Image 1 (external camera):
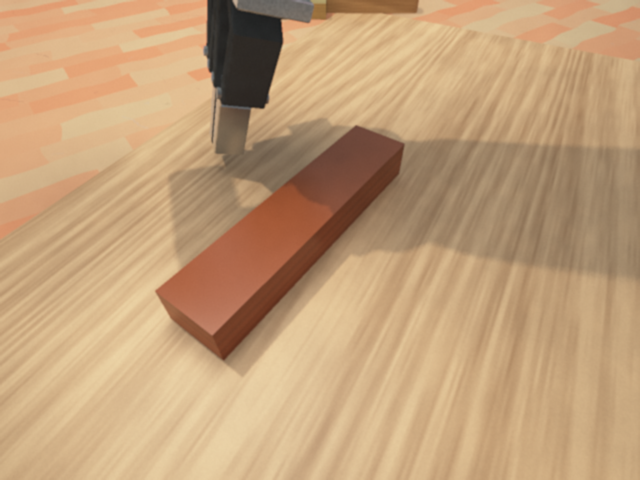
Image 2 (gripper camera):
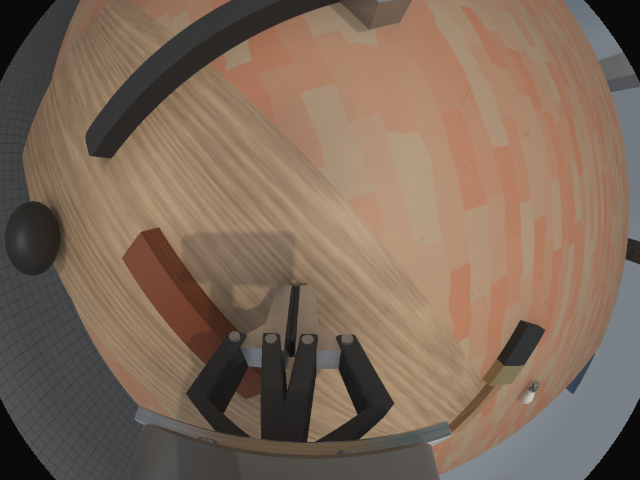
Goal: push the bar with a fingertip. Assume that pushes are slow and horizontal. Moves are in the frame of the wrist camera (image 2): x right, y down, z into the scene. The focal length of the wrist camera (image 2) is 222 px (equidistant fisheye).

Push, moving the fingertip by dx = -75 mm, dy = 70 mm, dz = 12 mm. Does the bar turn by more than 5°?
Yes.

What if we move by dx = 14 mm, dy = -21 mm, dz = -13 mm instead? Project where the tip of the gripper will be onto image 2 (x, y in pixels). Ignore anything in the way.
[323, 260]

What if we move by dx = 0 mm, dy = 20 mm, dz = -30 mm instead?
[290, 356]

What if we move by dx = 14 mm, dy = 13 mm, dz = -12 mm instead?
[322, 326]
